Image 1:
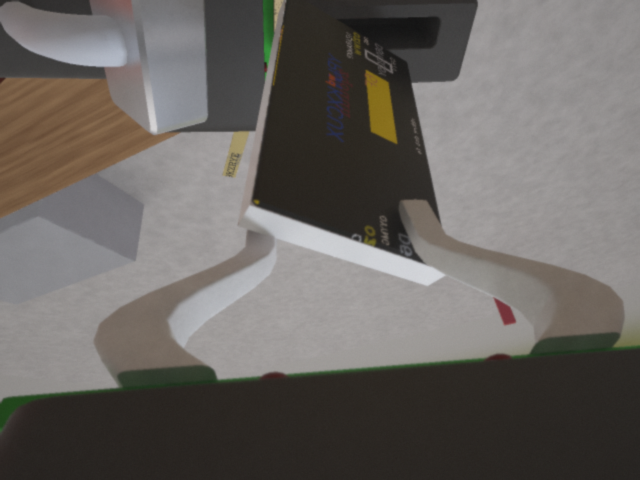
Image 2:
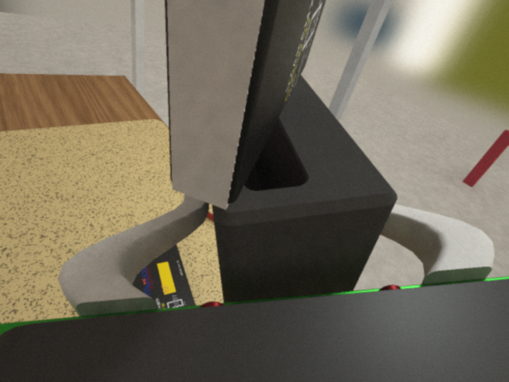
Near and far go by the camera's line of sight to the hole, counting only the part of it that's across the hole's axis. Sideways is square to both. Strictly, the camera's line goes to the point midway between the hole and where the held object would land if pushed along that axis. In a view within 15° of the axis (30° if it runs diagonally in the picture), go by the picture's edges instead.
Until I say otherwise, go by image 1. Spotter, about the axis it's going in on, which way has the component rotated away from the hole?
Clockwise
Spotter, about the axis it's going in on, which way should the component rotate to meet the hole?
Counterclockwise
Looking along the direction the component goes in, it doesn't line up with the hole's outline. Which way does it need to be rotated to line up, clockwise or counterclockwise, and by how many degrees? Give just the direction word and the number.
counterclockwise 28
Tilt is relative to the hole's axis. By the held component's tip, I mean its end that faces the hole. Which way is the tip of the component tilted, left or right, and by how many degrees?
Right, 10 degrees
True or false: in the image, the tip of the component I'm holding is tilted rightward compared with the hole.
True
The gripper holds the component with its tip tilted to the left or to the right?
The tip is tilted to the right.
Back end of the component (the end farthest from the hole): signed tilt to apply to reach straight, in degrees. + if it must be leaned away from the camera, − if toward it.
-5°
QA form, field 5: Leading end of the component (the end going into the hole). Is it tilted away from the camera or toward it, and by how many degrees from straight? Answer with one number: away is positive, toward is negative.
-5°
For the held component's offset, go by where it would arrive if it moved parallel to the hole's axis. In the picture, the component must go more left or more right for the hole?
More right
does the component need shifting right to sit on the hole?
yes
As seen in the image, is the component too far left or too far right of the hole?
Too far left
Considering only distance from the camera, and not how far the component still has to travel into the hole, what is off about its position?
It is too close to the camera
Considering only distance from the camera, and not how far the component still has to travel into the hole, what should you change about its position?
Move it farther from the camera
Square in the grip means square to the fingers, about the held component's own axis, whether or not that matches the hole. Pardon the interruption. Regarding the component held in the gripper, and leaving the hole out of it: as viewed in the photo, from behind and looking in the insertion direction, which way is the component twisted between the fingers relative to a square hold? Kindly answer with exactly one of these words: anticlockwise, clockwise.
clockwise
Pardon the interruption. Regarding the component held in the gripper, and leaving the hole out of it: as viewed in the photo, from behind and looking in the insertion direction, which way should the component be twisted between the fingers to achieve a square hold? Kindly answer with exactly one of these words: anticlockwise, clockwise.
anticlockwise
